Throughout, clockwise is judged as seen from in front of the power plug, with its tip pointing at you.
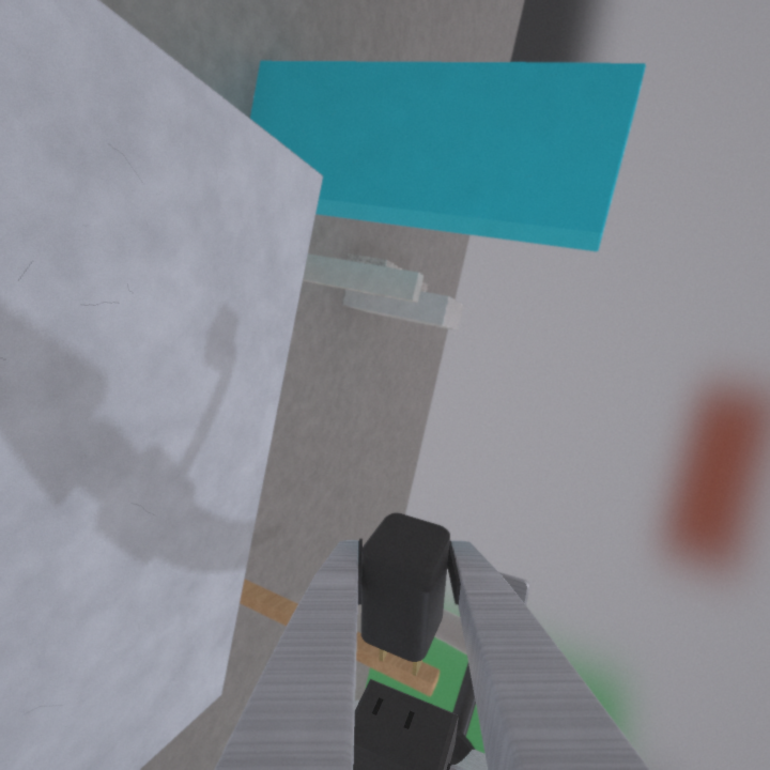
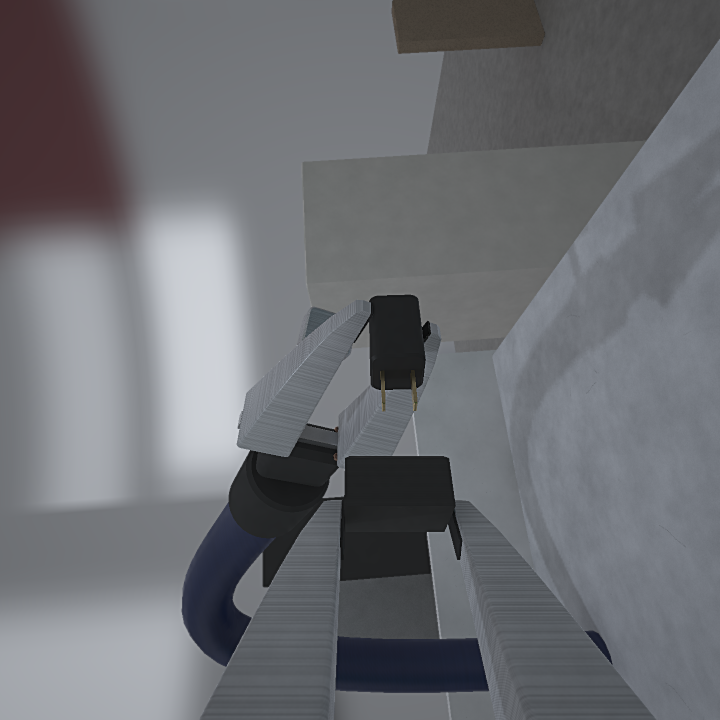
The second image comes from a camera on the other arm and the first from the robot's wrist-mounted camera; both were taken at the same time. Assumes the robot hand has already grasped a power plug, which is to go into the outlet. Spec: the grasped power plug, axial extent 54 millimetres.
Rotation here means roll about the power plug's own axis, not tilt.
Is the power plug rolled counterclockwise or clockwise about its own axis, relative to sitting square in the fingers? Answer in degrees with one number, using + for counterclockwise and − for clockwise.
+26
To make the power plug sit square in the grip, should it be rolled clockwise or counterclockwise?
Clockwise
